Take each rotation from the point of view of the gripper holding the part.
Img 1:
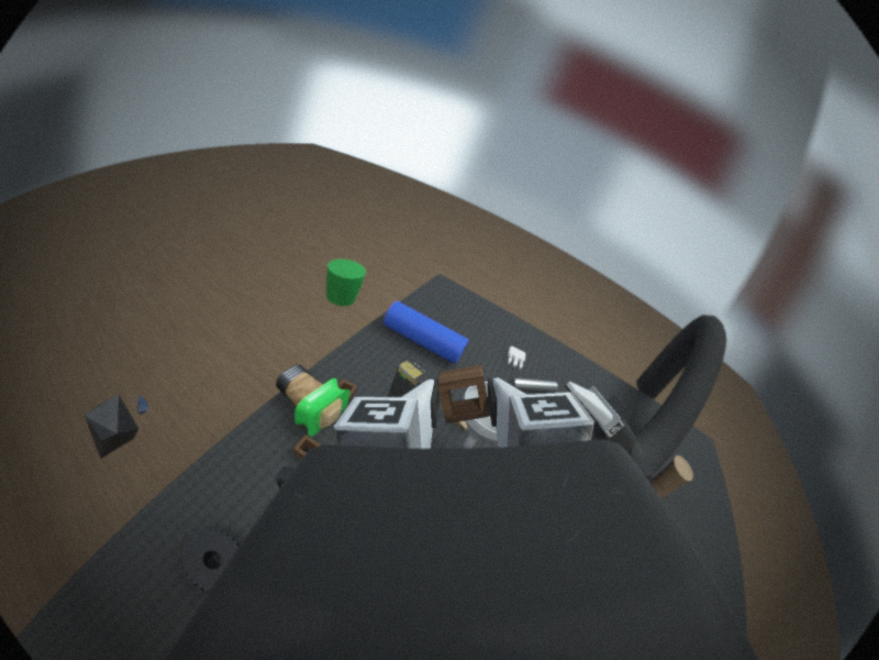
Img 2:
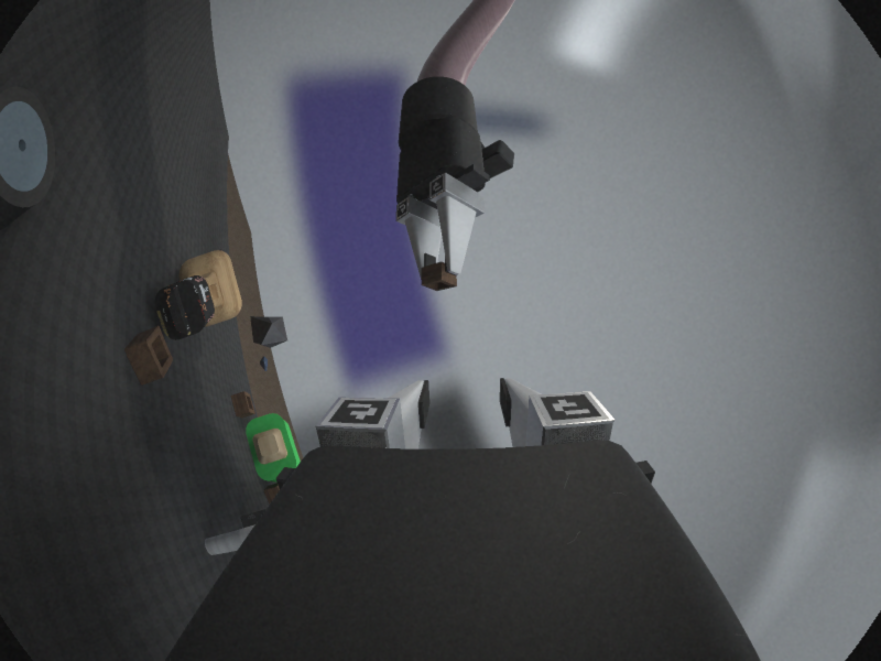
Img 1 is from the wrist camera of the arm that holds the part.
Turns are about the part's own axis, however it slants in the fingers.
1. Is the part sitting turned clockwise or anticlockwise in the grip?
Anticlockwise
